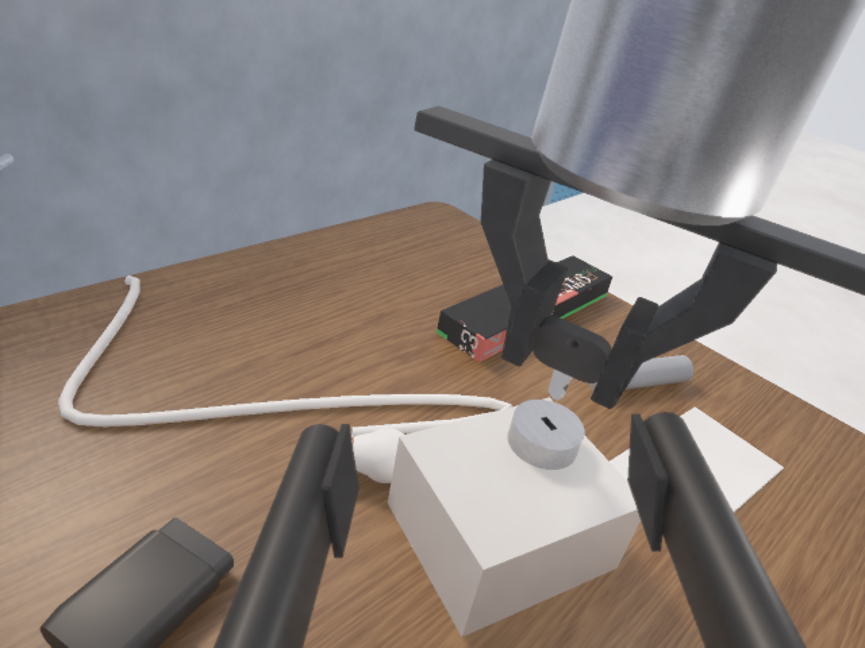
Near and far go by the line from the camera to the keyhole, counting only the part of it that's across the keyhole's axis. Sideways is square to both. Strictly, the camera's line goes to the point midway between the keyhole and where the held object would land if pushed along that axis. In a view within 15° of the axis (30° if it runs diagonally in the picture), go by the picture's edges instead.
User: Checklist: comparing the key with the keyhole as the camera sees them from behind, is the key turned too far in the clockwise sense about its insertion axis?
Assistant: No
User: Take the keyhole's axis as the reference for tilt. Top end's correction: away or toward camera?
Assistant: away
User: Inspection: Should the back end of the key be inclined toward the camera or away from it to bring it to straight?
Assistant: The back end should be inclined 24° away from the camera.
